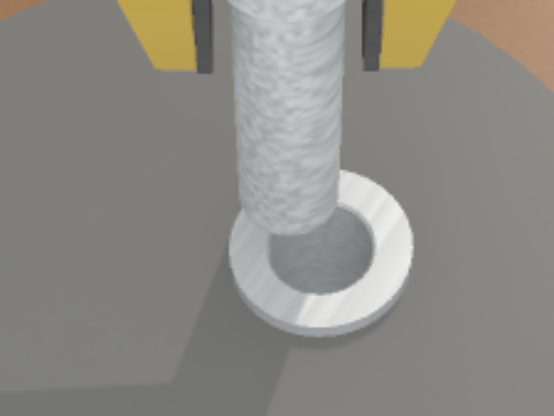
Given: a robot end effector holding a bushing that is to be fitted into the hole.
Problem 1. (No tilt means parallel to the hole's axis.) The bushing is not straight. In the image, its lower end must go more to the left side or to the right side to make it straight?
right
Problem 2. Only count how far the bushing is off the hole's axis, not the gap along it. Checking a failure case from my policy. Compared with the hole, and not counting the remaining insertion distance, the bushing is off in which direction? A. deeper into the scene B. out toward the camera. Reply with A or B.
A
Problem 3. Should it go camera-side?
Yes.
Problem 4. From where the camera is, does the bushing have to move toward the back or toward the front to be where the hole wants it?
front
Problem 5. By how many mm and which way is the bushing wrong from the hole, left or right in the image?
2.1 mm left
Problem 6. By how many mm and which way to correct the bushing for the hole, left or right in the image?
2.1 mm right
